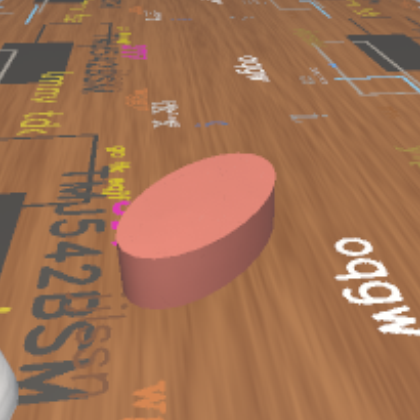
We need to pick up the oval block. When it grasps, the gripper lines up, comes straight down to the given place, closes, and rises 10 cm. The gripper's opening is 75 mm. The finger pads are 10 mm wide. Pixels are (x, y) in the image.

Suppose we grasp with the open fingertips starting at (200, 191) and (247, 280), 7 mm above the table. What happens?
A finger hits the oval block on the way in.
